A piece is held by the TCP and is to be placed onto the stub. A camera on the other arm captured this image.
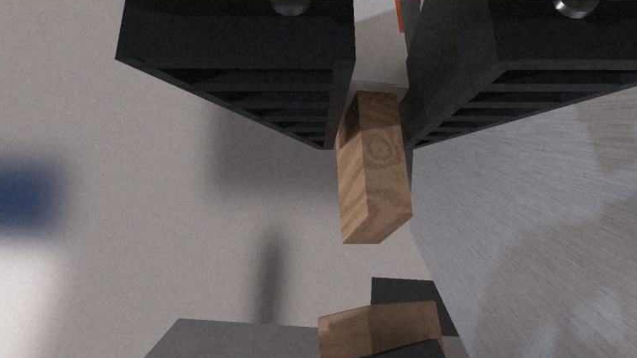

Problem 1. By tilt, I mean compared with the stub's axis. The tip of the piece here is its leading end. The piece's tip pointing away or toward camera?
toward

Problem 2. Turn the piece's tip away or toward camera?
away

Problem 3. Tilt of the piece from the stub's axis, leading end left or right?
Left

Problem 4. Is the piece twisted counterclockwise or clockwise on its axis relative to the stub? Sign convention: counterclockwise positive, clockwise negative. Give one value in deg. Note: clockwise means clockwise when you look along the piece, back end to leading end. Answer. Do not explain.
-9

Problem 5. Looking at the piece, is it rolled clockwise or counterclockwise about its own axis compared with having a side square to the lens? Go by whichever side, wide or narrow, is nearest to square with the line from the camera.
Clockwise

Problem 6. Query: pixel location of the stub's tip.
(374, 231)

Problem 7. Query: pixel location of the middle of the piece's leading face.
(370, 309)

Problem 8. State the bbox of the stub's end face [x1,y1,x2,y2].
[341, 215, 413, 244]

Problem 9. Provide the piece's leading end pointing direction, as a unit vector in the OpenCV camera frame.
[-0.10, -0.91, 0.41]

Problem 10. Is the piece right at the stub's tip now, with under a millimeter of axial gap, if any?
No

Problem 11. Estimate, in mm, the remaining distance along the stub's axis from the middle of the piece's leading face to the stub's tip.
17.2 mm

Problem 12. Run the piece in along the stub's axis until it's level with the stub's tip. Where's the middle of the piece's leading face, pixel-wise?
(364, 232)

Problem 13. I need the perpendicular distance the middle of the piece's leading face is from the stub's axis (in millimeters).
2.4

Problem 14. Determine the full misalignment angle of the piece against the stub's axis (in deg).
4
